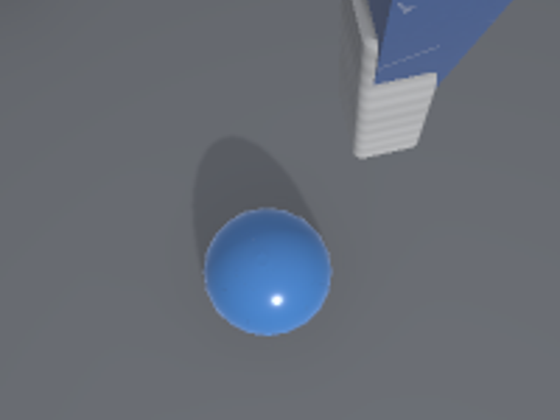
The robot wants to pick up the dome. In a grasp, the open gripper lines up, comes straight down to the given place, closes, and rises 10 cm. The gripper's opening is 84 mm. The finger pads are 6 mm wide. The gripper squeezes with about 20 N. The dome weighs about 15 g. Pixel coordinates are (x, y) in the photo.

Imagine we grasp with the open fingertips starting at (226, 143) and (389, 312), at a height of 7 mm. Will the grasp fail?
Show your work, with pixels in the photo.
Way in: clear.
The fingers overlap it by 7 mm from their tips.
They only catch its edge, so the first finger pushes it aside.
Answer: Yes.
